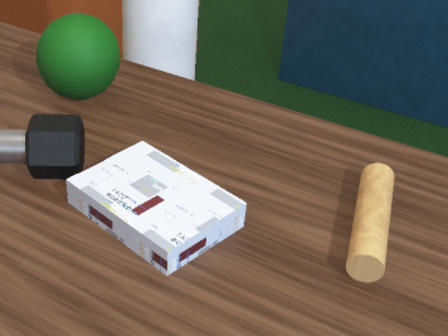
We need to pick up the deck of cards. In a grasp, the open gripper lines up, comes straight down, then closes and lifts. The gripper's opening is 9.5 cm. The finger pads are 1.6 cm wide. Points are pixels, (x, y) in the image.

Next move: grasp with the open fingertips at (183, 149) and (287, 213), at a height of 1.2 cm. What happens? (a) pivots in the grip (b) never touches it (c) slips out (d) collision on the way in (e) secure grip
b
